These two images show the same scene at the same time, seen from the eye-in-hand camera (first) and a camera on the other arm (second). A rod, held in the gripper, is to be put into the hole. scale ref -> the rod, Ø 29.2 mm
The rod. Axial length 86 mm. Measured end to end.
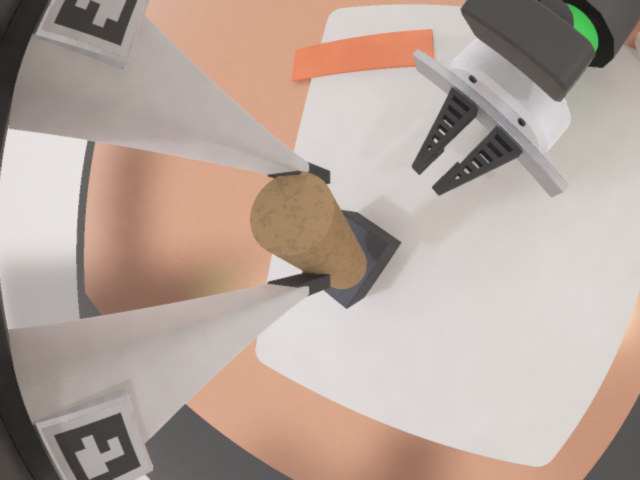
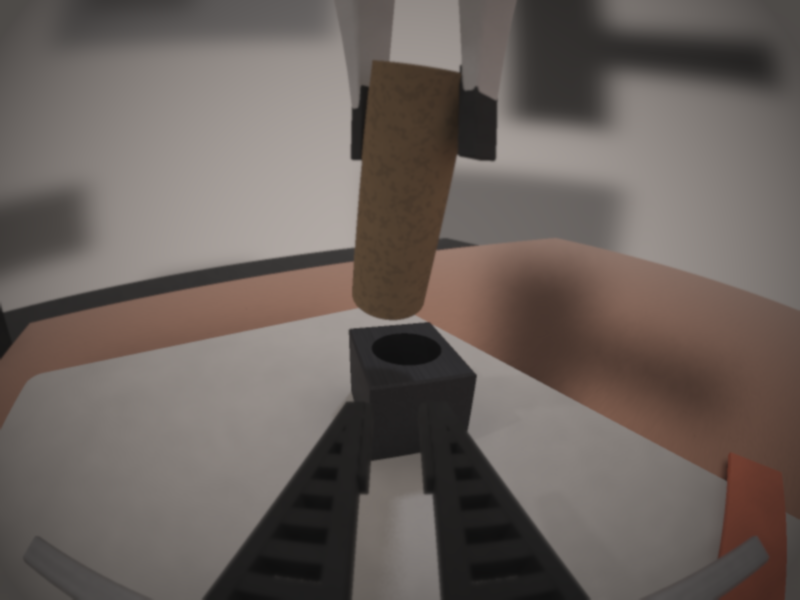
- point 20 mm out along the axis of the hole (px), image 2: [408, 307]
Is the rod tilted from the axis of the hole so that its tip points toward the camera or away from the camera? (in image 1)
away
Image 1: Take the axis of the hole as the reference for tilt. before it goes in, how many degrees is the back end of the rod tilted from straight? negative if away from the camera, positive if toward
+16°
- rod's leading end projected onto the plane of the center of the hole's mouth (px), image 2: [387, 358]
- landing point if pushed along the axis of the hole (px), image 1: [359, 260]
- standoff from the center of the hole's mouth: 28.9 mm
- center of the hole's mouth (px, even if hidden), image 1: [341, 259]
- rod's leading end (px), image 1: [342, 264]
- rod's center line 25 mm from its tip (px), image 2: [396, 241]
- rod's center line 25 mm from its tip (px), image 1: [332, 255]
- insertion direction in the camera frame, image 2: [-0.02, 0.94, 0.34]
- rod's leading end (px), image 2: [388, 294]
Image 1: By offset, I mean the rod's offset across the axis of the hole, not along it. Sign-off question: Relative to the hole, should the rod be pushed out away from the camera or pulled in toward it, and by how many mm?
Out away from the camera, 13.0 mm
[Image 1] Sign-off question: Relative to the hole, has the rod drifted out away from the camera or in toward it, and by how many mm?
In toward the camera, 13.0 mm
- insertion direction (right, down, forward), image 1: [0.47, 0.00, 0.88]
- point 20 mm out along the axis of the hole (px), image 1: [328, 262]
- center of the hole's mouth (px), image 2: [406, 347]
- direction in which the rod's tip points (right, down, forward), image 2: [-0.13, 0.75, 0.65]
